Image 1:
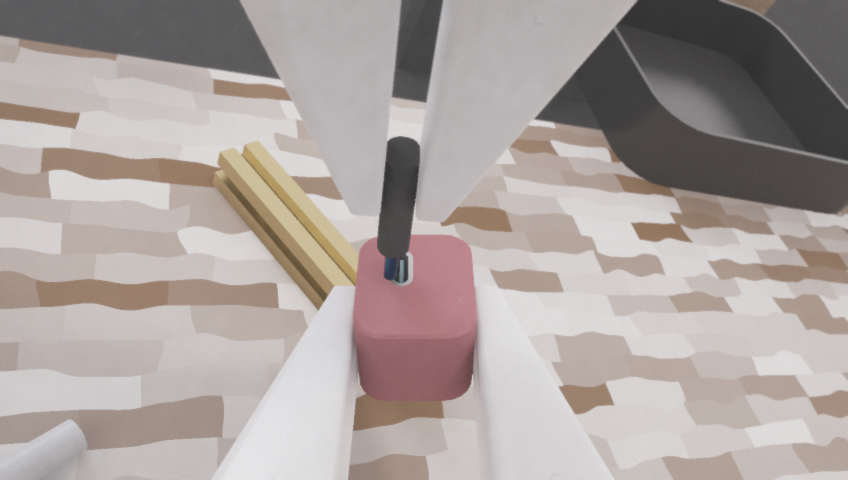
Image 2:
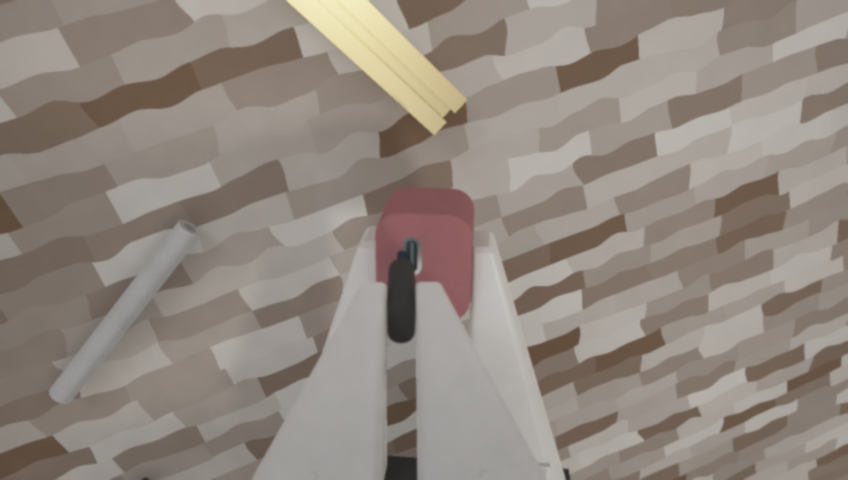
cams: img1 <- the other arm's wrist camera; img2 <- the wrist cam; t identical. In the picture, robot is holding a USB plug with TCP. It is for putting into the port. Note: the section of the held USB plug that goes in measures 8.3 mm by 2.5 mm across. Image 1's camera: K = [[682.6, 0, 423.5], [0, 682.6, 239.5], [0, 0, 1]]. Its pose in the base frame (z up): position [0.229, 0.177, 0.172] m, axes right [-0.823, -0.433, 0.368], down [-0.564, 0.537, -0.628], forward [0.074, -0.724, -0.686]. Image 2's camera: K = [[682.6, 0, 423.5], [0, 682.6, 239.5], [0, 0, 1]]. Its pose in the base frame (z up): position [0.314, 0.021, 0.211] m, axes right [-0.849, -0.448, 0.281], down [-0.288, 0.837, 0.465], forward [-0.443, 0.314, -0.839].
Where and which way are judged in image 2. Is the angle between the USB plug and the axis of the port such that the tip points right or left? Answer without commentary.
left
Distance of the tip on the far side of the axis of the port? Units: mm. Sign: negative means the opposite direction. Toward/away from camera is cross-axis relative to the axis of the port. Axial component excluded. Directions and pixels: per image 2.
2.1
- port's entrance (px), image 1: (401, 268)
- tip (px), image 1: (390, 266)
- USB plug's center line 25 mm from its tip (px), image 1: (401, 167)
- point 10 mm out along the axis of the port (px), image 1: (400, 231)
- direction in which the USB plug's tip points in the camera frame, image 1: [-0.11, 0.74, 0.66]
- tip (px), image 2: (402, 265)
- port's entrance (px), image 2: (411, 256)
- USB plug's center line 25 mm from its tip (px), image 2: (401, 315)
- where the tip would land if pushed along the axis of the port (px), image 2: (403, 261)
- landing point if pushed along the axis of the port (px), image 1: (390, 273)
